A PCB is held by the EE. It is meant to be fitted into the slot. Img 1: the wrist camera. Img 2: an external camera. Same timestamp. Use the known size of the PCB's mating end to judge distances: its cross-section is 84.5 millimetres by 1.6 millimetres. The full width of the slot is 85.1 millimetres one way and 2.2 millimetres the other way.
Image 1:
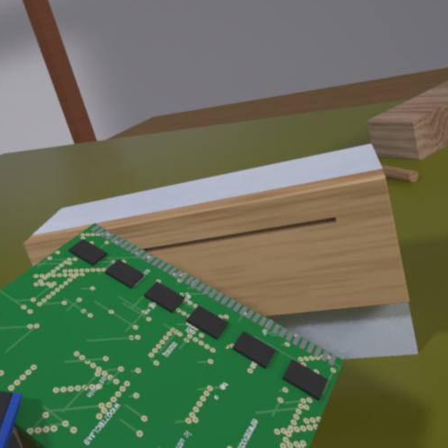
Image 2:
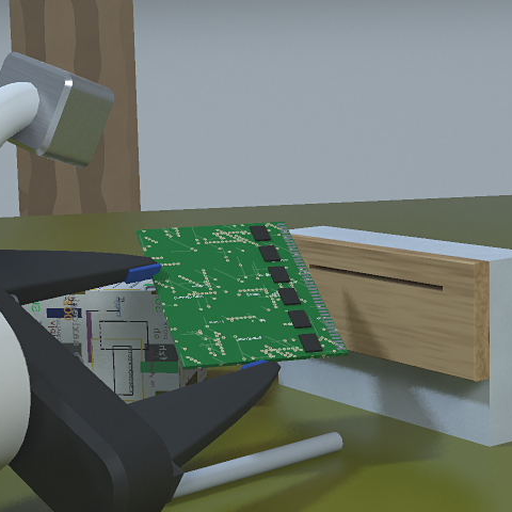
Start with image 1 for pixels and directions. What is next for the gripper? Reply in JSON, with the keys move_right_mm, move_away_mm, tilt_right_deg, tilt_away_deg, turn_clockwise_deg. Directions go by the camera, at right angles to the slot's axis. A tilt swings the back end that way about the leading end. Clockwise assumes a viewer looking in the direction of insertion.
{"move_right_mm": -2.1, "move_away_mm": 2.4, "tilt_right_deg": 15, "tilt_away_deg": -10, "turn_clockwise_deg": -30}
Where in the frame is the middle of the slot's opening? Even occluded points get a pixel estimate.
(213, 240)
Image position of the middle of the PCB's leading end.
(204, 285)
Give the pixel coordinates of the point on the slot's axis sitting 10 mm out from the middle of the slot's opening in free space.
(208, 253)
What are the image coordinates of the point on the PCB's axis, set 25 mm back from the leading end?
(160, 336)
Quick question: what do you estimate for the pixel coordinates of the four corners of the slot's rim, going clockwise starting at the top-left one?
(111, 253), (330, 217), (332, 223), (113, 258)
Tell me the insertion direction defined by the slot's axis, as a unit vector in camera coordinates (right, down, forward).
[0.27, -0.34, 0.90]
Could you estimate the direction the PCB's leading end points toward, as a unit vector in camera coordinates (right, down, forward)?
[0.55, -0.38, 0.75]
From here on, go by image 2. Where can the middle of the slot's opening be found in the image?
(371, 276)
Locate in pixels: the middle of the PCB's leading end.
(314, 284)
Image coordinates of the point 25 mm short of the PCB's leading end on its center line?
(255, 288)
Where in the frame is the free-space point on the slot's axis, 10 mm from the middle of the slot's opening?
(353, 279)
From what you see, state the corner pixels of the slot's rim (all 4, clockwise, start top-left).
(311, 264), (440, 285), (440, 291), (311, 269)
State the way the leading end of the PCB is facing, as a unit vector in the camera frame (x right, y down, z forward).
[0.96, -0.06, 0.26]
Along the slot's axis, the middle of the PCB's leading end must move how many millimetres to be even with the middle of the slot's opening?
33.0 mm
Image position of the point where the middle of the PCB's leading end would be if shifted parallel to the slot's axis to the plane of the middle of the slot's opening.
(376, 275)
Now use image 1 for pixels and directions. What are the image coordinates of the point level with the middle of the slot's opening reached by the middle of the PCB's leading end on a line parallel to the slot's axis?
(220, 236)
